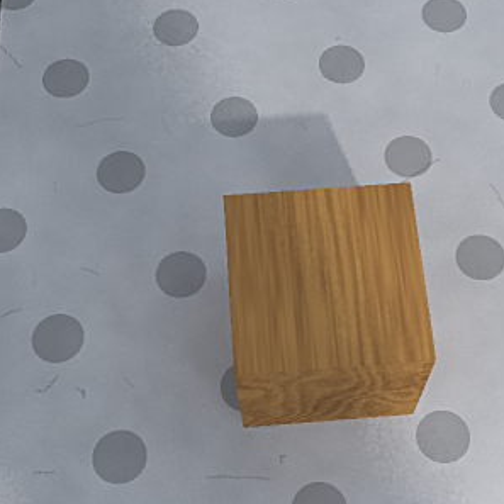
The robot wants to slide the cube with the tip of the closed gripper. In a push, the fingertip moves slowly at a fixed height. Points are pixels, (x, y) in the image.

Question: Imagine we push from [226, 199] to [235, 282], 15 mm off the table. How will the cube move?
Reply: It slides, and turns counterclockwise by about 30° (seen from above).
